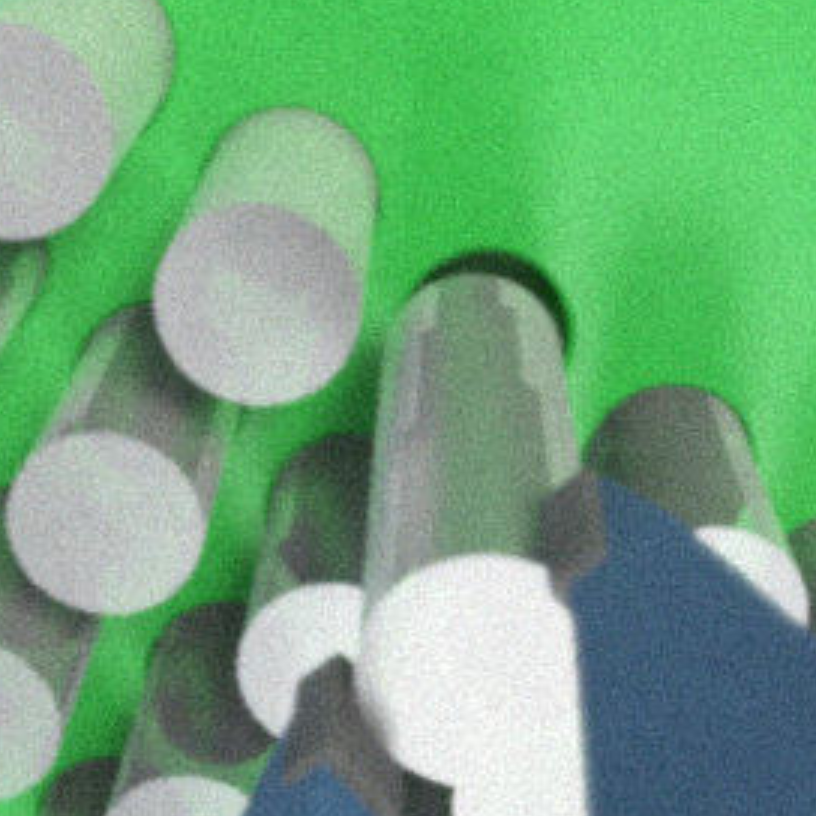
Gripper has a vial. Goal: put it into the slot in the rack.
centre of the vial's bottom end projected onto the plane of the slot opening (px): (470, 321)

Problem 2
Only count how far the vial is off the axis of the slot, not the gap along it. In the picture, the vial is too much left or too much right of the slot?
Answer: Too much left

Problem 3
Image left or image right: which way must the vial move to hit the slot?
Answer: Image right

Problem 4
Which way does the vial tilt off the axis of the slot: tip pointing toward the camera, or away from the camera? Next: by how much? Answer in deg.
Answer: 0 degrees
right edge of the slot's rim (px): (570, 333)
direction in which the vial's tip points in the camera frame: [0.02, -0.45, 0.89]
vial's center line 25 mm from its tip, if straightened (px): (474, 421)
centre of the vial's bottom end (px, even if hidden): (472, 359)
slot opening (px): (484, 337)

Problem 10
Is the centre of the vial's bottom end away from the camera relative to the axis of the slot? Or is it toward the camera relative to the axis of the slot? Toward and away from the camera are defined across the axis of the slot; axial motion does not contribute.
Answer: toward

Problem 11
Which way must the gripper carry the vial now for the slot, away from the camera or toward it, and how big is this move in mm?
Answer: Away from the camera, 2.5 mm.
